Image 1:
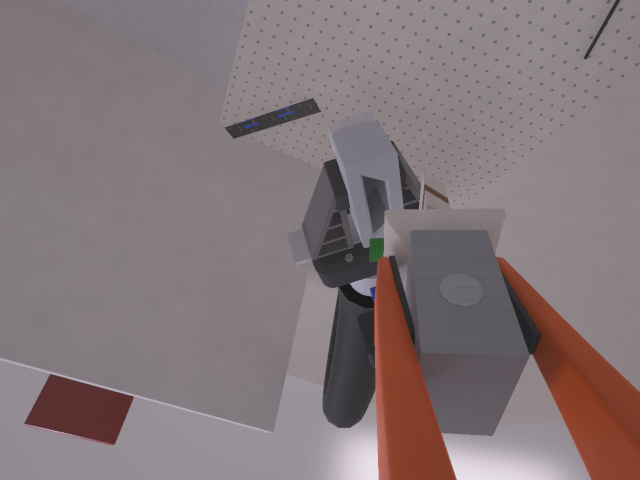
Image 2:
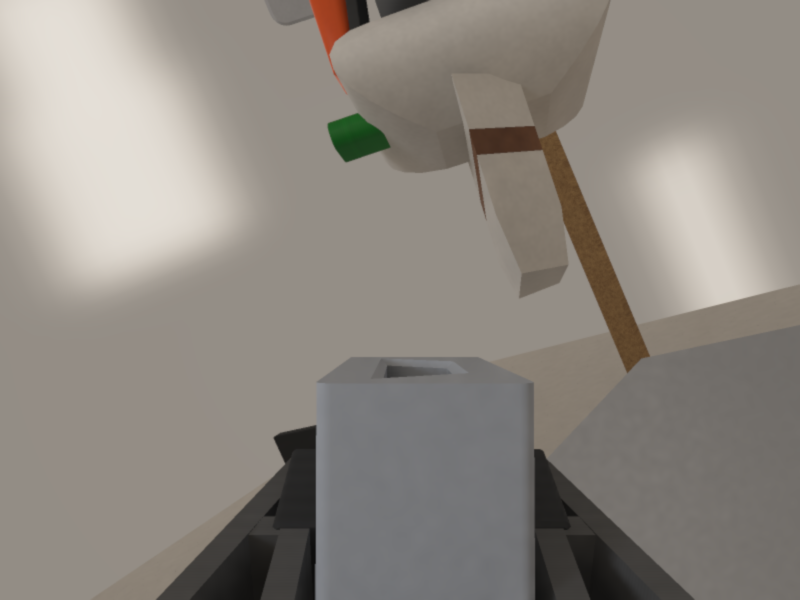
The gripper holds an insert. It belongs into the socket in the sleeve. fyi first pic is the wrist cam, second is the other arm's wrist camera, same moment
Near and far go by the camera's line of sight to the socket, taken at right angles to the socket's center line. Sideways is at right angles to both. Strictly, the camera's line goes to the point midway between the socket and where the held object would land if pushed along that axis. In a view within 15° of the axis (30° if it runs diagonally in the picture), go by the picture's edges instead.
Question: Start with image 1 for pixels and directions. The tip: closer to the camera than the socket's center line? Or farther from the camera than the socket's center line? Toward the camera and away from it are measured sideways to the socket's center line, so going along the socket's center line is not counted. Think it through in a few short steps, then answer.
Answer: Image 1: tip at (428, 198), socket at (378, 205)
Image 2: tip at (541, 281), socket at (418, 366)
Let g be the gap along the axis, d the offset away from image 1's camera, and s the offset to the right in image 1
s ≈ 18.7 mm
In image 1 it looks 5.8 mm out along the axis: 0.72 g + 0.69 d - 0.05 s = 5.8
In image 2 it looks 12.0 mm out along the axis: 1.0 g - 0.06 d + 0.02 s = 12.0
Solving: g = 11.5 mm, d = -2.2 mm
Final answer: Closer
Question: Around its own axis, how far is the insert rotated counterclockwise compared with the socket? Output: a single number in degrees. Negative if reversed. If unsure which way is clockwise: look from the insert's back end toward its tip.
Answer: -8
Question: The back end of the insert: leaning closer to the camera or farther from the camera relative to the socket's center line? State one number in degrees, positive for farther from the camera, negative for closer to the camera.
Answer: -11
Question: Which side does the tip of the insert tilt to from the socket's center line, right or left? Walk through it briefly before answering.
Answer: Tip at (428, 198)
50 mm back along its center line: (444, 298)
If it were straight, that would be at (490, 301)
The difference has a component of 39.0 px left
At about 3.37 px/mm, that's 39.0 / 3.37 = 11.6 mm
Its back end leans asin(11.6 / 50) = 13° that way, so its tip points right
Final answer: Right
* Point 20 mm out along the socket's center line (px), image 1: (394, 238)
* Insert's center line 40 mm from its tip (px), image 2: (460, 29)
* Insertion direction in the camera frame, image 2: [0.00, 1.00, -0.03]
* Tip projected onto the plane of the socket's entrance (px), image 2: (542, 363)
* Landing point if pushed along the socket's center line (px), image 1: (417, 180)
